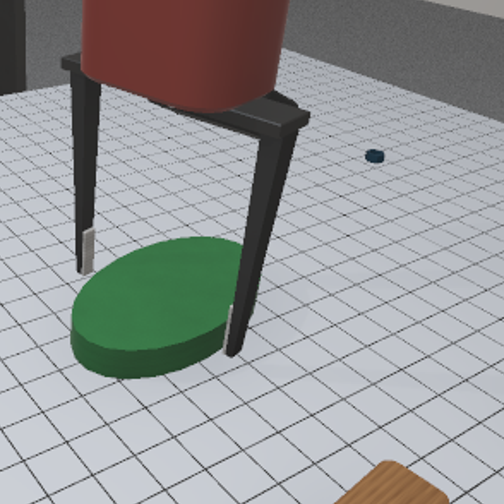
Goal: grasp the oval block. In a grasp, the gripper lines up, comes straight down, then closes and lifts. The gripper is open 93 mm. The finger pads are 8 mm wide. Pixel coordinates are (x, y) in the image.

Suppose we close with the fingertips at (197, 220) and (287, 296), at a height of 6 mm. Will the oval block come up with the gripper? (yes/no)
no
